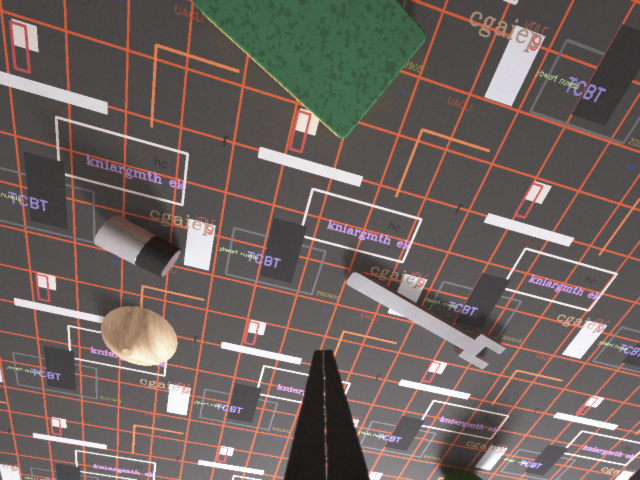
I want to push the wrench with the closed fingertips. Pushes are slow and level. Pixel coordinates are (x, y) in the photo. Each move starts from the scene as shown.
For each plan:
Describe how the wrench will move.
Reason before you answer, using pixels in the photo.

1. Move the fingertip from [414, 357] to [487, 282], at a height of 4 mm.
Center of mass: [431, 321]
Looking along the push, its line passes 13 mm right of the center of mass.
Pushing on the right turns it counterclockwise.
Answer: It slides, and turns counterclockwise by about 40° (seen from above).

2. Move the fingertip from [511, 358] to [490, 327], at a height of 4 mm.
Center of mass: [431, 321]
Looking along the push, its line passes 38 mm right of the center of mass.
Pushing on the right turns it counterclockwise.
Answer: It slides, and turns counterclockwise by about 10° (seen from above).

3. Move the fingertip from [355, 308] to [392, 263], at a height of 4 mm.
Center of mass: [431, 321]
Looking along the push, its line passes 66 mm left of the center of mass.
Pushing on the left turns it clockwise.
Answer: It slides, and turns clockwise by about 20° (seen from above).

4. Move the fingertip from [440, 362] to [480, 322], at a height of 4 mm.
Center of mass: [431, 321]
Looking along the push, its line passes 38 mm right of the center of mass.
Pushing on the right turns it counterclockwise.
Answer: It slides, and turns counterclockwise by about 20° (seen from above).

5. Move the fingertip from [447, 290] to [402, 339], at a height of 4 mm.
Center of mass: [431, 321]
Looking along the push, its line passes 10 mm right of the center of mass.
Pushing on the right turns it counterclockwise.
Answer: It slides, and turns counterclockwise by about 30° (seen from above).

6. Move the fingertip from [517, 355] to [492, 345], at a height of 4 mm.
Center of mass: [431, 321]
The line of the push goes through the center of mass.
That leaves almost no lever to turn it.
Answer: It slides along with almost no turn.
